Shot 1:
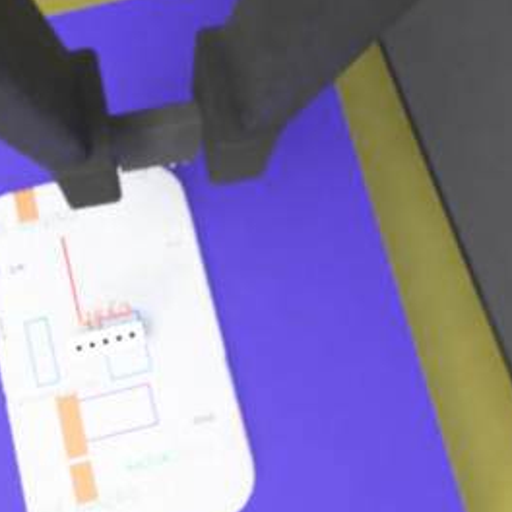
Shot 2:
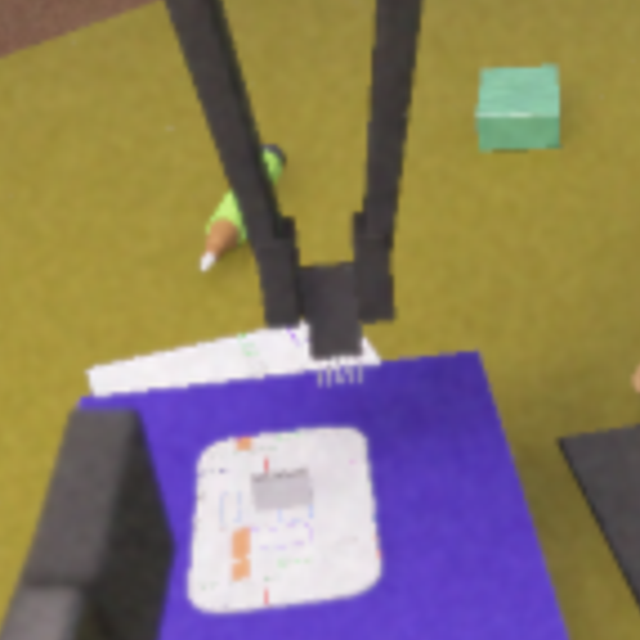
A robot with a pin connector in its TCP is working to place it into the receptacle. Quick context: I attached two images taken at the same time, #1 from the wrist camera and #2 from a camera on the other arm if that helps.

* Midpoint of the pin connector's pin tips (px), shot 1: (158, 167)
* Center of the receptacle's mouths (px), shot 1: (105, 341)
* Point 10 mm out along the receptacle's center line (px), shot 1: (101, 340)
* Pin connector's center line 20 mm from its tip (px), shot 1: (157, 139)
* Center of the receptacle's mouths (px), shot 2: (279, 474)
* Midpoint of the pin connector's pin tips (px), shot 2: (340, 382)
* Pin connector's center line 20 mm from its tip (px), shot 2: (332, 312)
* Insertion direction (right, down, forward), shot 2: [0.06, 0.84, 0.54]
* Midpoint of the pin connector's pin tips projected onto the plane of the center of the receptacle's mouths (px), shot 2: (343, 407)
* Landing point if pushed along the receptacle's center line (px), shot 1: (158, 175)
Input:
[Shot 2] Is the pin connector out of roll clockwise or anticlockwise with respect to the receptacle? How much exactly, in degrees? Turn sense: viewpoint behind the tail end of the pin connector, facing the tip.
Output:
Clockwise, 3.4 degrees
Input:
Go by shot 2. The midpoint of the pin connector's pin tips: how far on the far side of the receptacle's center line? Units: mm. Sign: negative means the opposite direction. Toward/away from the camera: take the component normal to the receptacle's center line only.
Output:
27.6
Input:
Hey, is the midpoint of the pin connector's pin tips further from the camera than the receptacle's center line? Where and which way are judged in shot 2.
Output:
Yes
